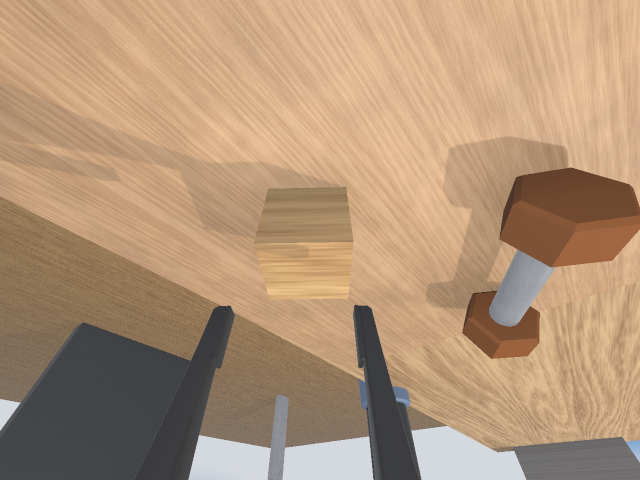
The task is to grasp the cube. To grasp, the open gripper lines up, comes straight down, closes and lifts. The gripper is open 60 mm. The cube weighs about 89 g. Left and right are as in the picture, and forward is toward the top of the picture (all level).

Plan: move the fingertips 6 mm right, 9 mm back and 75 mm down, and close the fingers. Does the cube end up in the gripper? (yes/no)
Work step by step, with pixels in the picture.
Open fingertips: (268, 225) and (350, 225)
Their height above the table: 7 mm
Way in: clear.
The fingers overlap it by 46 mm from their tips.
Width at the pads: 52 mm
Once gripped, the pads press on it head-on.
Weight: about 89 g
Center of mass: (307, 243), 2 mm horizontally from the middle of where it's gripped
The pads can hold that.
Answer: yes

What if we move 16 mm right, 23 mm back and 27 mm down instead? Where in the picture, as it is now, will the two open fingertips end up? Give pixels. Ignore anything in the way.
(276, 292) and (371, 291)

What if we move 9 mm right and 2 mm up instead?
(249, 314) and (371, 313)

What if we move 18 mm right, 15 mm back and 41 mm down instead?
(281, 266) and (373, 265)

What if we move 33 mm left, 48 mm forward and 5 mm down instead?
(121, 231) and (278, 230)
